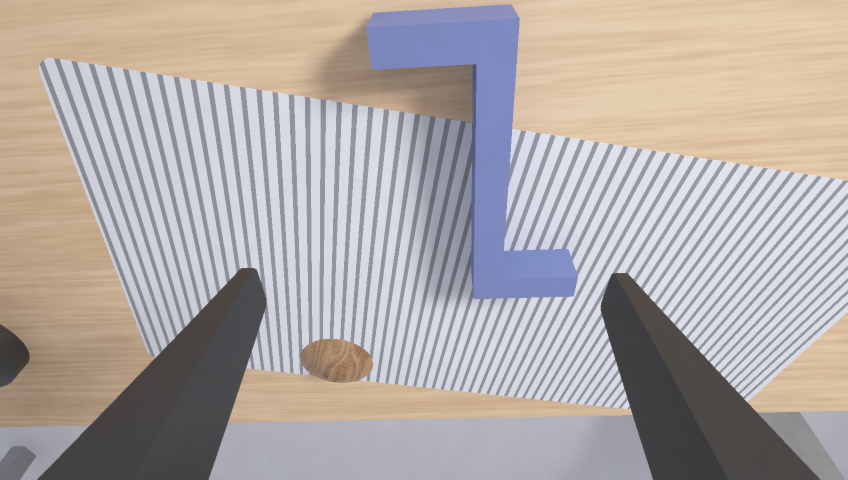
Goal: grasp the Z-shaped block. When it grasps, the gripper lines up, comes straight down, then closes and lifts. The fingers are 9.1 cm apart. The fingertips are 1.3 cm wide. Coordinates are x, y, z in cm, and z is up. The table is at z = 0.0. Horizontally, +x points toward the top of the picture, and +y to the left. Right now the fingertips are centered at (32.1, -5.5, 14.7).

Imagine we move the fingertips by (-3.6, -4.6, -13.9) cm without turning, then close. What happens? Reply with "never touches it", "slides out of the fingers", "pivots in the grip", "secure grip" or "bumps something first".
secure grip

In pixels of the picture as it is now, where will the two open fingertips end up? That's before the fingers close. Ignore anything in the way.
(434, 156) and (598, 157)

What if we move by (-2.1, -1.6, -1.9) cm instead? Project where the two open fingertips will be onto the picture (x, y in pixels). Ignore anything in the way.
(342, 289) and (621, 293)

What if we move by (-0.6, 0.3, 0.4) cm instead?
(252, 311) and (595, 316)

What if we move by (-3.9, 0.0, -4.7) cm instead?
(320, 271) and (546, 274)

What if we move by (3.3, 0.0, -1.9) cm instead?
(255, 137) and (616, 140)

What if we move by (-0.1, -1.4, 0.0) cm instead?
(315, 287) and (659, 292)

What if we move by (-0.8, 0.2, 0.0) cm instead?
(263, 306) and (592, 311)

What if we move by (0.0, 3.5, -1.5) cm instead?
(161, 245) and (470, 249)

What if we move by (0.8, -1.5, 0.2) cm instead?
(313, 267) and (678, 272)
